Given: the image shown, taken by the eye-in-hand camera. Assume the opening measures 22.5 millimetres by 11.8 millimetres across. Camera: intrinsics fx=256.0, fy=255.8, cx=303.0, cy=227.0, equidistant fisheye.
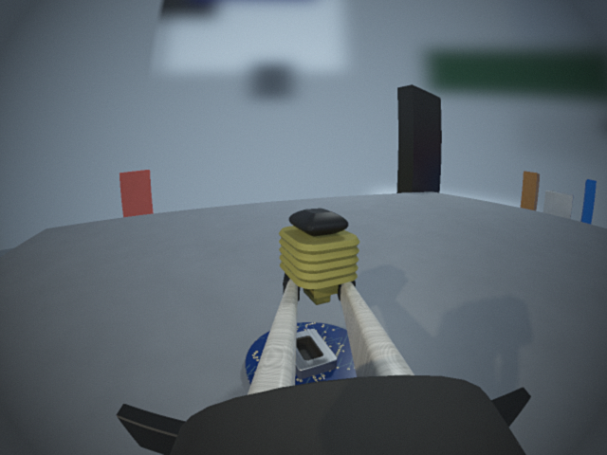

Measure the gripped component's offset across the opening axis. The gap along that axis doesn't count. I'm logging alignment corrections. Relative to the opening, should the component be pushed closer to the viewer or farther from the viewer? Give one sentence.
It should be pushed closer to the viewer.
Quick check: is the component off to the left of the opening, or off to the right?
It's off to the right.
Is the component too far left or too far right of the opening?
right
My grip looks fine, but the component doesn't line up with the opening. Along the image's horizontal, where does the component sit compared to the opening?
To the right of it.
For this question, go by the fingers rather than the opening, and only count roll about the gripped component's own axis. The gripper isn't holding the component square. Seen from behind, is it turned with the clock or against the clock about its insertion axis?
It's turned against the clock.
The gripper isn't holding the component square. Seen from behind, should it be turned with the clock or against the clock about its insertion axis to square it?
It should be turned with the clock.
